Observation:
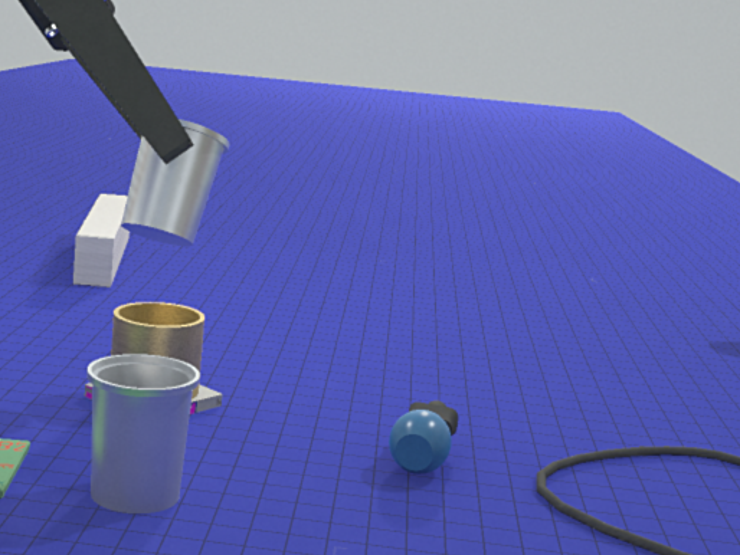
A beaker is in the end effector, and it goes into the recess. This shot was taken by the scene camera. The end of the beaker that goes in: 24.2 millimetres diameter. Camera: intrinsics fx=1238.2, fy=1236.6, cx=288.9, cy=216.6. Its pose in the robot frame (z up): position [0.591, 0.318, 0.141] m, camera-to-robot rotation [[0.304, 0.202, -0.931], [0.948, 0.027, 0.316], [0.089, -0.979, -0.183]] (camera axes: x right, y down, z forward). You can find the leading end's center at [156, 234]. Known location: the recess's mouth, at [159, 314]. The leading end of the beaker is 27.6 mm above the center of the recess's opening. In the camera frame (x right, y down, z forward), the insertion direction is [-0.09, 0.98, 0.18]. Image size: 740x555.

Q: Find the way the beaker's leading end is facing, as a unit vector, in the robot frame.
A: [0.31, -0.27, -0.91]

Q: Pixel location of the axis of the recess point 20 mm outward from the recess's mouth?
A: [163, 255]

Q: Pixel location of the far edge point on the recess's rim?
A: [160, 303]

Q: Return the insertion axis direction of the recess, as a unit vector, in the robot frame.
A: [0.00, 0.00, -1.00]

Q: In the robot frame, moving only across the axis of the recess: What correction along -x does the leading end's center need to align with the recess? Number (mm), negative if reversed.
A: 2.8

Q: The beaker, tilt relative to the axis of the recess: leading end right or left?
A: left

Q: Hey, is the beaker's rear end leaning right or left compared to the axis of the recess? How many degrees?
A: right, 11°

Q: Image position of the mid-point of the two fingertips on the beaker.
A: [186, 166]

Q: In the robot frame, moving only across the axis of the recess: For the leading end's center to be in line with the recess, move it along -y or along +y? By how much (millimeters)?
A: +y, 3.4 mm

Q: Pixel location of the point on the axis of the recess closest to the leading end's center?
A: [165, 233]

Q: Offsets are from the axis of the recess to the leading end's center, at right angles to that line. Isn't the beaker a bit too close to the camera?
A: Yes

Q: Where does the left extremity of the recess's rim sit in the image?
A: [118, 311]

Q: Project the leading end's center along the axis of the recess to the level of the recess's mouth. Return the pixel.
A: [150, 316]

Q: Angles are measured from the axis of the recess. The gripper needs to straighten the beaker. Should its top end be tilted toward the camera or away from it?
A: toward

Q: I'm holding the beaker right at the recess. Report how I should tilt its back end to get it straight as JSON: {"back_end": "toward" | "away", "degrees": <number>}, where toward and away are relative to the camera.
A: {"back_end": "toward", "degrees": 22}

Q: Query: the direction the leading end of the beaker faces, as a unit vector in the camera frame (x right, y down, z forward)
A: [-0.25, 0.95, -0.21]

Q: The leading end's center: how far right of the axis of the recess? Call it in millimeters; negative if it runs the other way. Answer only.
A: -2.7

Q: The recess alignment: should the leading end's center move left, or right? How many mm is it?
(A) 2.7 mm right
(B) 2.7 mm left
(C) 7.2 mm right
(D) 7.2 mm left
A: A

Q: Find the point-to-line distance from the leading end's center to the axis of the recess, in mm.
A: 4.5 mm

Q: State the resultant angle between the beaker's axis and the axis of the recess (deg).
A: 24°
